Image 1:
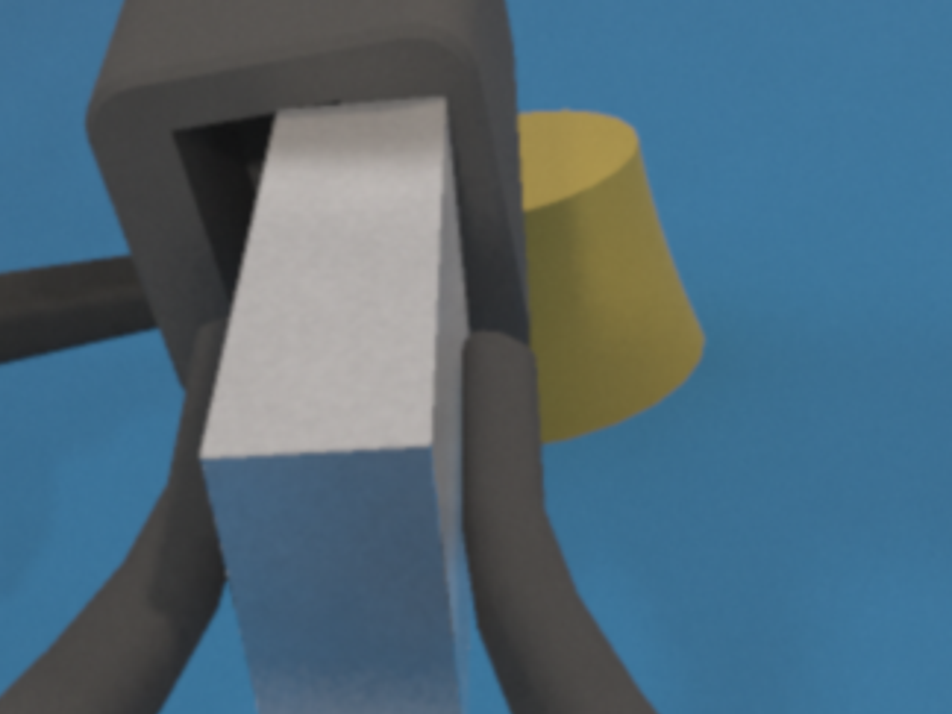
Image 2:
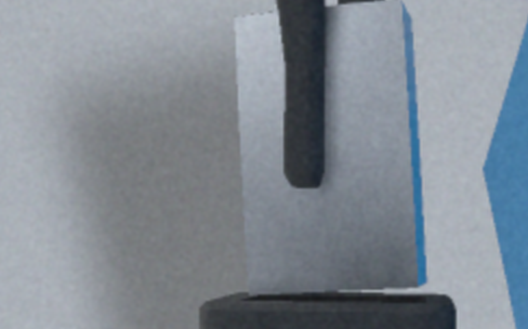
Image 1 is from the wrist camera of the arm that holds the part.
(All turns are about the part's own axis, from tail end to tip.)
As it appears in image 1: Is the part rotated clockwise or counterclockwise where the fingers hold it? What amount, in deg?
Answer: counterclockwise, 10°
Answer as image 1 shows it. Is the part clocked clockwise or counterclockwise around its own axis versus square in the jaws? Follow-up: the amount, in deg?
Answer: counterclockwise, 10°
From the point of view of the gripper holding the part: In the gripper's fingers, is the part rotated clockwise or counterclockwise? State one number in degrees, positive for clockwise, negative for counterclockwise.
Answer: -10
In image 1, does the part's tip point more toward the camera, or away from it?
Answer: away
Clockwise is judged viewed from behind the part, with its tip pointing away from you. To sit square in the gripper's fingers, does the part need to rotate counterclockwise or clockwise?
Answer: clockwise
